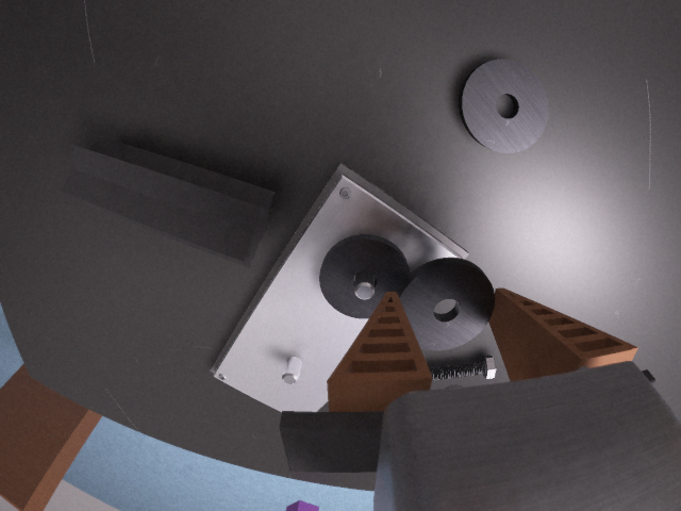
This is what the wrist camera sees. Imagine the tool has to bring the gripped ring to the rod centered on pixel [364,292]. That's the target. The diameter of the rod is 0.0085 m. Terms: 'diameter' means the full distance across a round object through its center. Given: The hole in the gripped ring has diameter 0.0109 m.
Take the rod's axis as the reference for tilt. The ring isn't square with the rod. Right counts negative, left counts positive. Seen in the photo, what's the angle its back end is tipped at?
-3°
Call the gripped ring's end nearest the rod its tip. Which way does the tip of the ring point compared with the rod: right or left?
Left
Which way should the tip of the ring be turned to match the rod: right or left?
Right
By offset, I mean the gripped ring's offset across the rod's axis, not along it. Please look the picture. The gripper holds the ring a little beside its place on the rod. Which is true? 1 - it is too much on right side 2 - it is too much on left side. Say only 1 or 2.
1
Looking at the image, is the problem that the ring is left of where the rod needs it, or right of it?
It's right of it.
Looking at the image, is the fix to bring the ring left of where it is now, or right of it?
The fix is to bring it left.
